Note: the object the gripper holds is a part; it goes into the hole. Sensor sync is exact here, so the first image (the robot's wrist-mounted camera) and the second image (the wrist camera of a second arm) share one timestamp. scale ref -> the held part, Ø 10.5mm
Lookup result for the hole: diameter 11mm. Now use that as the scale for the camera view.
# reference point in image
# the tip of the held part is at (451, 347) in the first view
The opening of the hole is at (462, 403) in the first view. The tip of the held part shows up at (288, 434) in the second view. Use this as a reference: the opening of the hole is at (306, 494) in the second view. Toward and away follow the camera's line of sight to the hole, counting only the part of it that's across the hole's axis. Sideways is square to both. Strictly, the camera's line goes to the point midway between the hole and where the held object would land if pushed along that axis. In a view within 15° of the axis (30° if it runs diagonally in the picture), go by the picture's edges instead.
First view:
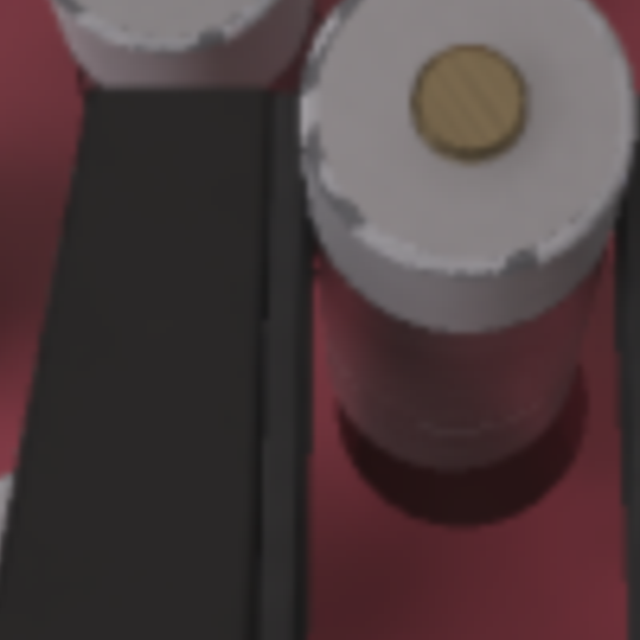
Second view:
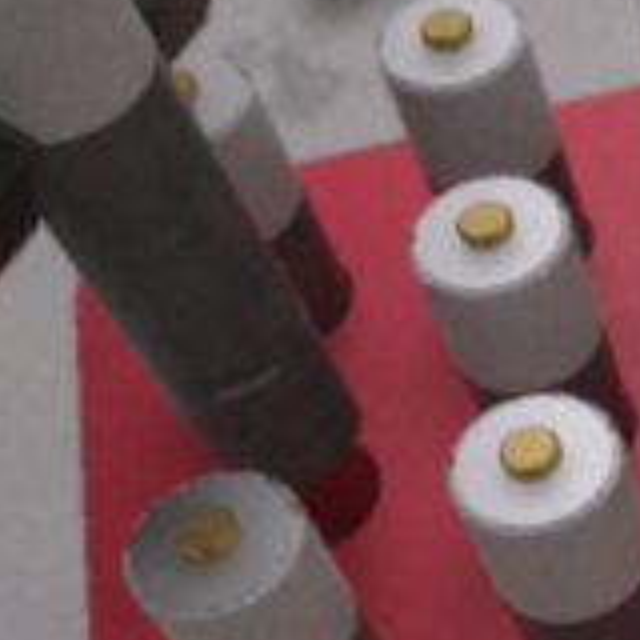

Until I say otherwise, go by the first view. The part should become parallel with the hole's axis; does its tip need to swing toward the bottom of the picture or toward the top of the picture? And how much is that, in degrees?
Down, 1°
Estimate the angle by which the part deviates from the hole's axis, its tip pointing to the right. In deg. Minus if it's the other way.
-1
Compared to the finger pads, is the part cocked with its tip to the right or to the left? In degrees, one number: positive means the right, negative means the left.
-1
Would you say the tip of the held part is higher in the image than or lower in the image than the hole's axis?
Higher
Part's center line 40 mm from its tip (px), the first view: (467, 138)
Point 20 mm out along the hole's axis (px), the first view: (460, 316)
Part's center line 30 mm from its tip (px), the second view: (92, 125)
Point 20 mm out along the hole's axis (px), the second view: (200, 317)
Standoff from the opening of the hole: 7.2 mm
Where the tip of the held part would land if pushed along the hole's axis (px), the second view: (322, 493)
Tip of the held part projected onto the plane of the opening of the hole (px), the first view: (452, 378)
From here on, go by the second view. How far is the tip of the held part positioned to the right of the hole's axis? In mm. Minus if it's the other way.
+1.0
